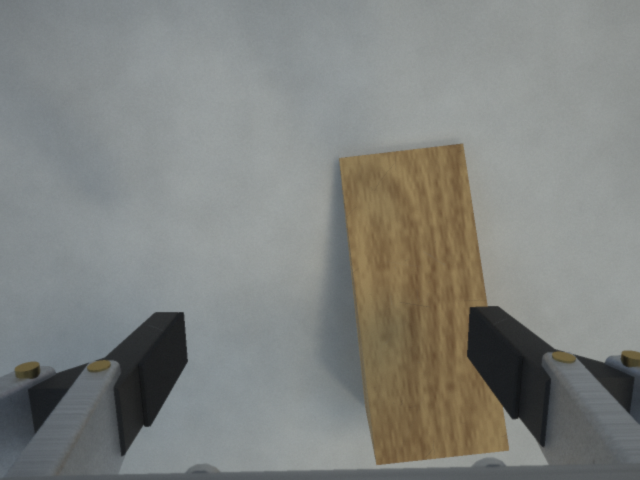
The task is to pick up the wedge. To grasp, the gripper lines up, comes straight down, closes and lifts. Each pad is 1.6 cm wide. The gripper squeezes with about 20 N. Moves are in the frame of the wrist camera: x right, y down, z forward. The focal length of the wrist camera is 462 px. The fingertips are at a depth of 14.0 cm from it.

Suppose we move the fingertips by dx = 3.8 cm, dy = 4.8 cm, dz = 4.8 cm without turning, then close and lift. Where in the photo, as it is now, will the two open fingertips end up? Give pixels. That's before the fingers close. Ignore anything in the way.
(314, 429) and (523, 425)

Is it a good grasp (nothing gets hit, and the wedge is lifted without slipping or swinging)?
Yes
